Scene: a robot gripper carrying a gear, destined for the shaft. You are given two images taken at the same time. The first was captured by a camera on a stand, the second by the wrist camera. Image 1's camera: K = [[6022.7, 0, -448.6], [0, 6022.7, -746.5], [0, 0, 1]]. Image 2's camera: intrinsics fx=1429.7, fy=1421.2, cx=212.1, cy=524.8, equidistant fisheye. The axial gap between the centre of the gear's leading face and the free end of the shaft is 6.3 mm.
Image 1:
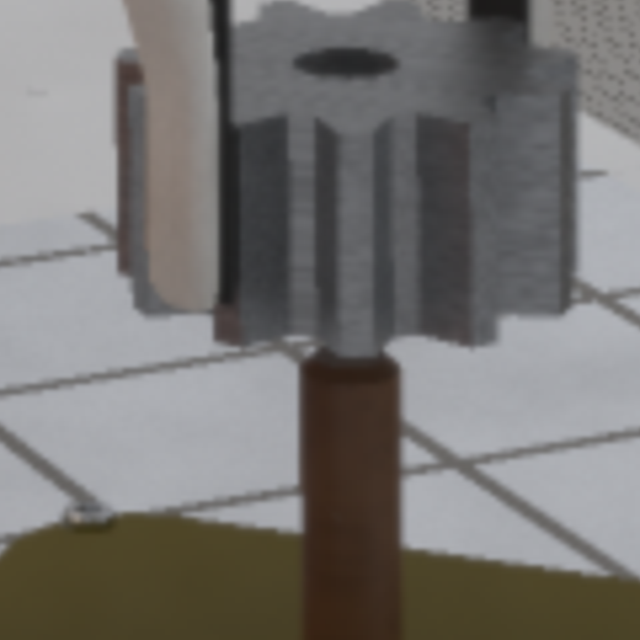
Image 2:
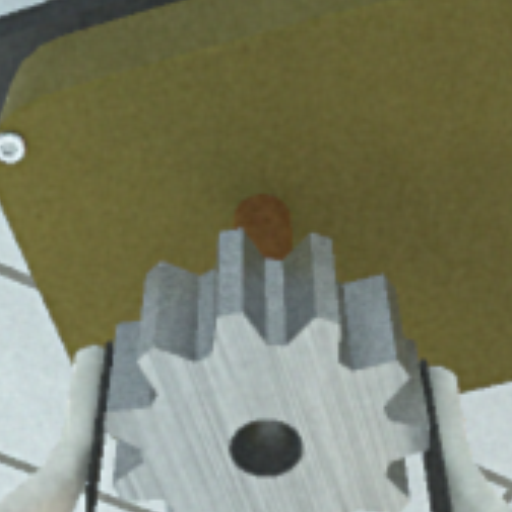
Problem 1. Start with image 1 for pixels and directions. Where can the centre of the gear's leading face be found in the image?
(348, 280)
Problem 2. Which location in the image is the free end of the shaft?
(349, 355)
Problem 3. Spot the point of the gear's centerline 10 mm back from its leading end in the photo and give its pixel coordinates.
(347, 161)
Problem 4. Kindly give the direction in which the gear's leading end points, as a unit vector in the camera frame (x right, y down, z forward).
[0.03, 0.99, 0.16]
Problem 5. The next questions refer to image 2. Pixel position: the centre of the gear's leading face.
(264, 357)
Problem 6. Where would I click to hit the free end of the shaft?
(264, 329)
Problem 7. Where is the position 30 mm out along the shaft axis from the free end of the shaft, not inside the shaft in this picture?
(267, 478)
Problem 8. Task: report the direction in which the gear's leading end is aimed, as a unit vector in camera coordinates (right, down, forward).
[0.02, -0.66, 0.75]
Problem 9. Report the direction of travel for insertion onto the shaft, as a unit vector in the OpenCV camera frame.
[0.02, -0.66, 0.75]
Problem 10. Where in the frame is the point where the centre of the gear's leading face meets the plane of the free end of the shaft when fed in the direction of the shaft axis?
(264, 329)
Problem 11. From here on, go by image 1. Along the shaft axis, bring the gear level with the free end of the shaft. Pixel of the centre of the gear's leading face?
(349, 355)
